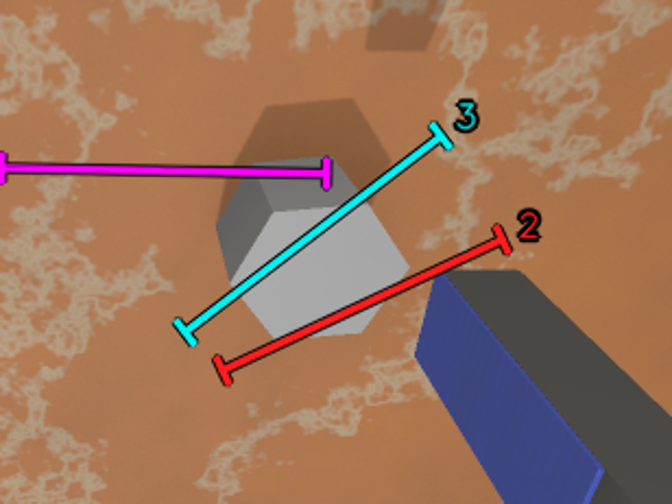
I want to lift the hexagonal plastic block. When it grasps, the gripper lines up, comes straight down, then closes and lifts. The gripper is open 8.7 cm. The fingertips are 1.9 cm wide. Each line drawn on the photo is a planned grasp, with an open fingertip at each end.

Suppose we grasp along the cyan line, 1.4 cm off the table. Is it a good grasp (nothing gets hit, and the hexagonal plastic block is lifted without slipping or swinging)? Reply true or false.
true
